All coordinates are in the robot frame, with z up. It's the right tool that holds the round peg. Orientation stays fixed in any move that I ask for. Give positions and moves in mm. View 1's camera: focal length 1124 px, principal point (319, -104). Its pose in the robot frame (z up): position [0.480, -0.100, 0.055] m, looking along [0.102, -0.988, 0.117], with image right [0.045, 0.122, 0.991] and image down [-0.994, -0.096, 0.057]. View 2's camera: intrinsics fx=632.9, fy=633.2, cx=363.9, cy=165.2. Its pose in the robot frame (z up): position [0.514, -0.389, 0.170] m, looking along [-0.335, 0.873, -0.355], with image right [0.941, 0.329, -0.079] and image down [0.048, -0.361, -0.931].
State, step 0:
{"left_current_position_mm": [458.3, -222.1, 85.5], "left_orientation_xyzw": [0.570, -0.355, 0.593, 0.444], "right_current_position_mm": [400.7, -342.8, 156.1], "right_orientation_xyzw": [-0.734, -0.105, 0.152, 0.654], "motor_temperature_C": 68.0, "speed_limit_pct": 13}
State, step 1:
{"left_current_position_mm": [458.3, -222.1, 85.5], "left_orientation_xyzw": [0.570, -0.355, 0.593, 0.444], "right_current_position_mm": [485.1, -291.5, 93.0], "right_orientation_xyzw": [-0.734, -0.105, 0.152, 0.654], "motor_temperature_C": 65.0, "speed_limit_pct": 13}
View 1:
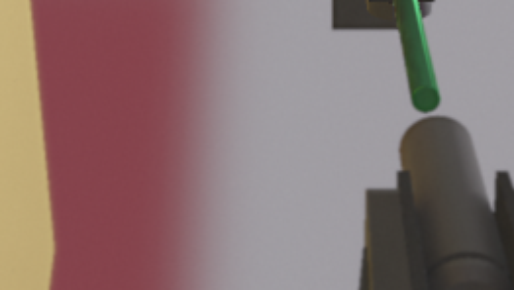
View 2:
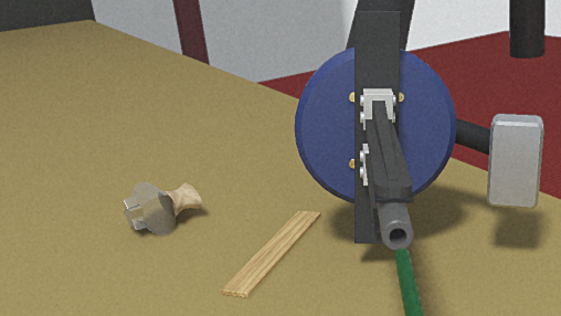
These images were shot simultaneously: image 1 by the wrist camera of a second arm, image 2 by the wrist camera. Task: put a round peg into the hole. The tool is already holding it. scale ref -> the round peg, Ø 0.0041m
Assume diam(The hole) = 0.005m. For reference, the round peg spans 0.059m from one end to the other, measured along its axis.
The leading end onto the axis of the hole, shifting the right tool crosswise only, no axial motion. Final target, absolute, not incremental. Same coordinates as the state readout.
[485.1, -291.5, 93.0]

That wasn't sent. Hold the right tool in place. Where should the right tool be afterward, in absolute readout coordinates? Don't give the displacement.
[485.1, -291.5, 93.0]
